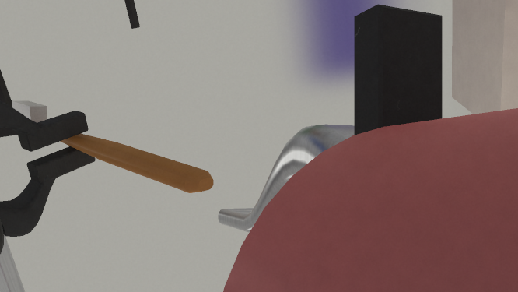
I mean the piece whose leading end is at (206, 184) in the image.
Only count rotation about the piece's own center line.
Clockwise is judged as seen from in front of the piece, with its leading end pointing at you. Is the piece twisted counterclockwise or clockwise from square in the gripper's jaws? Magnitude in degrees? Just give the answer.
Clockwise, 15°
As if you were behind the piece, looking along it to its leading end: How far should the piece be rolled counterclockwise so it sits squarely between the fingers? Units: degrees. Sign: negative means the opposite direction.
-15
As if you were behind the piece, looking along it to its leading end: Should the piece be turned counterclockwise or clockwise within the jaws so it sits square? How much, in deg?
Clockwise, 15°
